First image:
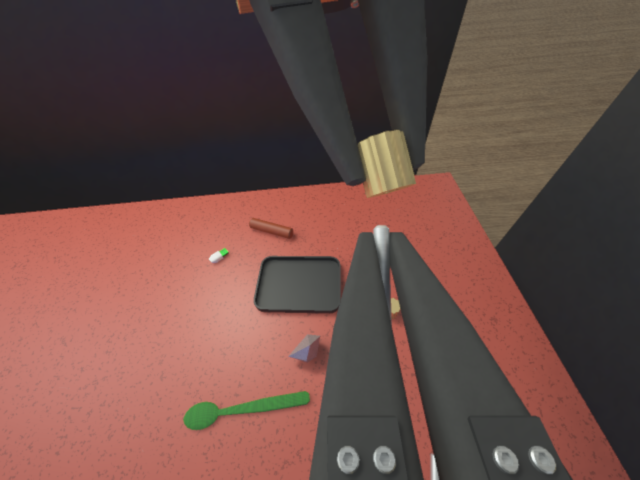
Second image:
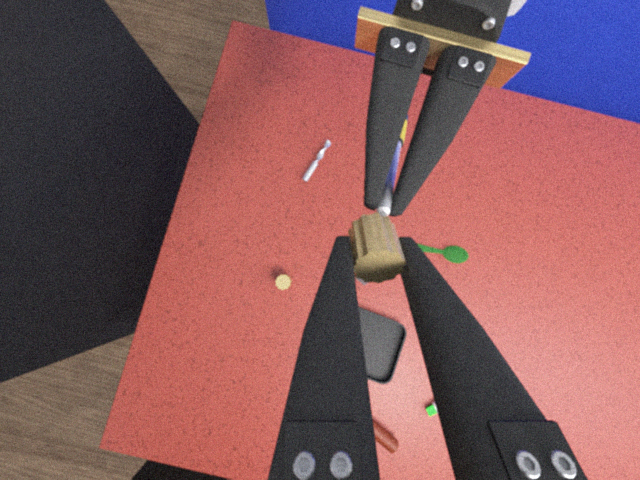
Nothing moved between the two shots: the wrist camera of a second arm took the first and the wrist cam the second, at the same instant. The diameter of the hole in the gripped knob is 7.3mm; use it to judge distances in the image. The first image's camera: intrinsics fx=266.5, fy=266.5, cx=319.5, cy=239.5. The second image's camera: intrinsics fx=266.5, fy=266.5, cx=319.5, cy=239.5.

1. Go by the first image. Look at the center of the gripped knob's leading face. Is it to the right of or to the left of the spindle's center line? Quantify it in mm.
4.6 mm right
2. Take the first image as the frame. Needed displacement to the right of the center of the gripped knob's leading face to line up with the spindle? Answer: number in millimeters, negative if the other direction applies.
-4.6
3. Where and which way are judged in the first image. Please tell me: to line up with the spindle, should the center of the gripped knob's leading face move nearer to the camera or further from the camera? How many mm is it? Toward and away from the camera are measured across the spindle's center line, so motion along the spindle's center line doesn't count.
0.6 mm further
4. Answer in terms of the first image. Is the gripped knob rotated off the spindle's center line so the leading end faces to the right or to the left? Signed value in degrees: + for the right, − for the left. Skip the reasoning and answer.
13
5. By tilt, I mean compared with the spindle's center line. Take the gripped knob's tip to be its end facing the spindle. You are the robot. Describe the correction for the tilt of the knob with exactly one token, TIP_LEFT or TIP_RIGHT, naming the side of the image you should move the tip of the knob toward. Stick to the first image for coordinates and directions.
TIP_LEFT
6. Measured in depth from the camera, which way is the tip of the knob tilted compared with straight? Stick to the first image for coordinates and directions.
Away from the camera
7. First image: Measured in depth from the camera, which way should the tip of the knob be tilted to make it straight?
Toward the camera
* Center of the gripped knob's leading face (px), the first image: (390, 191)
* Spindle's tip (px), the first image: (381, 226)
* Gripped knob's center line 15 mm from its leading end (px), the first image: (382, 158)
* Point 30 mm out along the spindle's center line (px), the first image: (379, 161)
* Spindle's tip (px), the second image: (382, 213)
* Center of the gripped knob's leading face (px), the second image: (371, 230)
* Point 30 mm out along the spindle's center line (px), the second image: (373, 258)
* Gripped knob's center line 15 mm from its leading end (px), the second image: (375, 253)
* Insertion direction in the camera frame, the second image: [0.28, -0.74, 0.61]
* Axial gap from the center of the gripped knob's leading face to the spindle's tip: 15.6 mm
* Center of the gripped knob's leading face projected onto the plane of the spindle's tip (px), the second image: (375, 208)
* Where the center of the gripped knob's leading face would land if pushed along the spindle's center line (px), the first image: (391, 225)
